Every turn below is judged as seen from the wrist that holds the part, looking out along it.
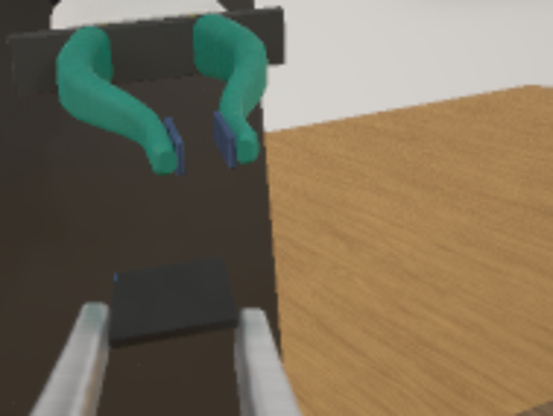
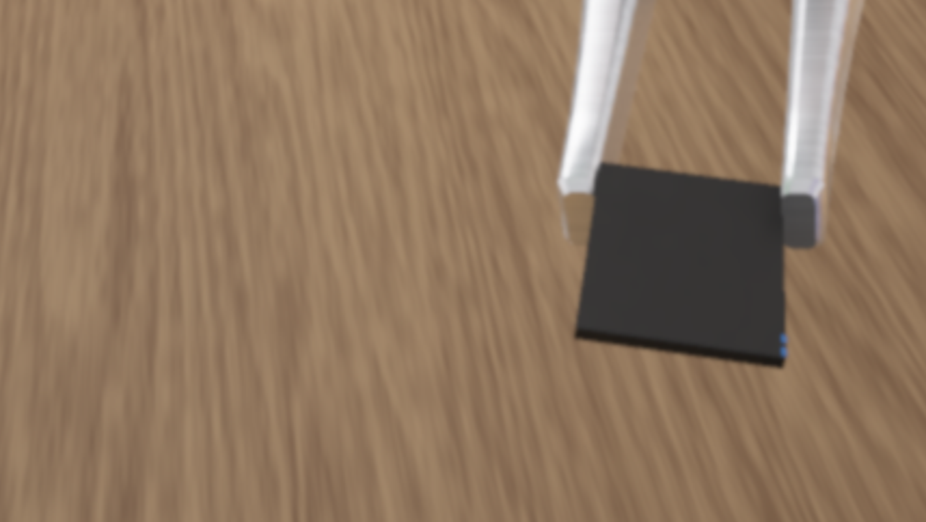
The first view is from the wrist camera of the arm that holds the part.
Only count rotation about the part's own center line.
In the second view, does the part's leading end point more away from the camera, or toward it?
toward

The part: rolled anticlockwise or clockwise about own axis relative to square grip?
anticlockwise
